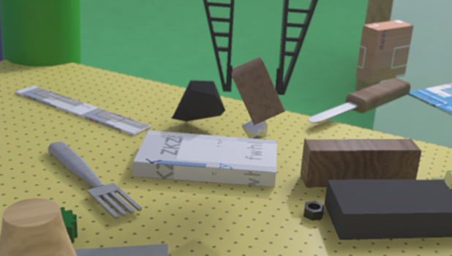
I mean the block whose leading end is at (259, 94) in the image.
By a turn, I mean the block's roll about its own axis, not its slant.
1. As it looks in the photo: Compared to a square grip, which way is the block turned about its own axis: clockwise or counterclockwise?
counterclockwise

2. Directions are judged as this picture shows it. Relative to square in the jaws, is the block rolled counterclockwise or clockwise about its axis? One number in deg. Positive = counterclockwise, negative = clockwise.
27
